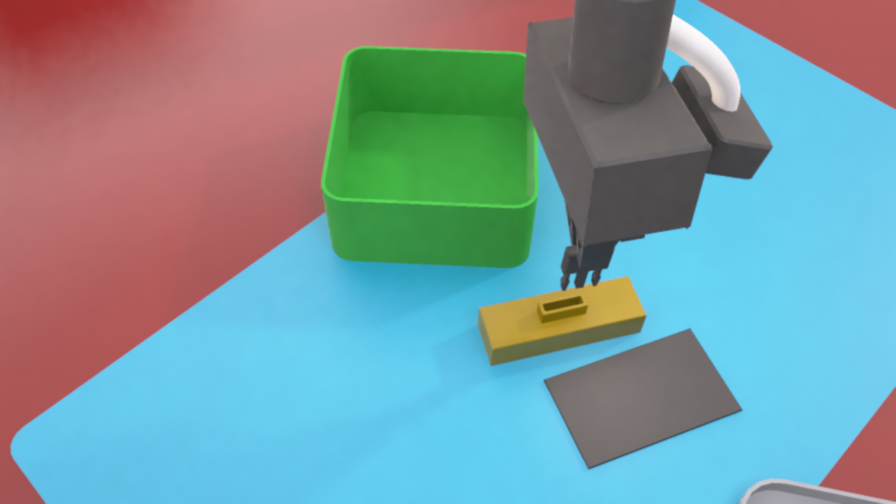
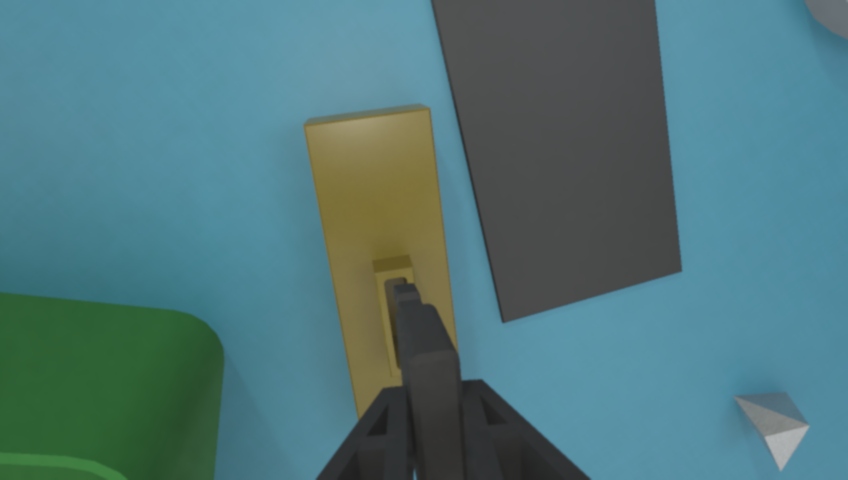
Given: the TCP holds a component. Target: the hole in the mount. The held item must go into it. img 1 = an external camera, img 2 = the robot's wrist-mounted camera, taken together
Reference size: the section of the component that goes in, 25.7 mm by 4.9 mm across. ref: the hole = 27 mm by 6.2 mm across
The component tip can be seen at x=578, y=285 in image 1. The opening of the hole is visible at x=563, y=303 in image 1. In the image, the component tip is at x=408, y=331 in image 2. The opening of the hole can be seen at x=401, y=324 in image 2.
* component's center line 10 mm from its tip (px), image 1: x=581, y=276
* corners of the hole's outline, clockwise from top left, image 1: x=542, y=304, x=581, y=295, x=584, y=303, x=545, y=311
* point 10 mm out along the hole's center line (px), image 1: x=564, y=295
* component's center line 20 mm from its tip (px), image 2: x=421, y=373
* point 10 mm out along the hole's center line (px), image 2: x=405, y=341
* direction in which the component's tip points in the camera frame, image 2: [-0.16, -0.24, 0.96]
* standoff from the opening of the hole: 19.6 mm
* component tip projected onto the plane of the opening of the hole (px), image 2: x=400, y=297
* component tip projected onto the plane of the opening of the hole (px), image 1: x=574, y=302
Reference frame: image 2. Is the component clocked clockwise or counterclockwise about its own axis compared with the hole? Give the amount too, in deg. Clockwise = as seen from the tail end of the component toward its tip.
3° clockwise
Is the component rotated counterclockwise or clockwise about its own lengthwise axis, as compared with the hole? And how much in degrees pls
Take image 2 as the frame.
3° clockwise
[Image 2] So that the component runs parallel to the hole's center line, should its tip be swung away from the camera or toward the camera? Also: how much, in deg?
2° toward
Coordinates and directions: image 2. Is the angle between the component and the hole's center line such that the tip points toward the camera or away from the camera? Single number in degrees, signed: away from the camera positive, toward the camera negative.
2
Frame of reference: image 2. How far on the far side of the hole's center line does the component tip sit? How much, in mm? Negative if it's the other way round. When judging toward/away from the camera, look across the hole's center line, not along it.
-7.6
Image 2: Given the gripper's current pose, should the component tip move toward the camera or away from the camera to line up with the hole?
away
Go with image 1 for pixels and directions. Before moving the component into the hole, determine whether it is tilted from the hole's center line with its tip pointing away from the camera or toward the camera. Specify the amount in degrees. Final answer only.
0°
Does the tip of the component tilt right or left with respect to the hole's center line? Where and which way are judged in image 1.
left
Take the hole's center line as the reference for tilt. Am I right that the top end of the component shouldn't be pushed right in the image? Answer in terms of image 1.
Yes
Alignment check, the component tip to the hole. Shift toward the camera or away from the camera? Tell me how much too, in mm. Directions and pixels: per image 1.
3.3 mm toward
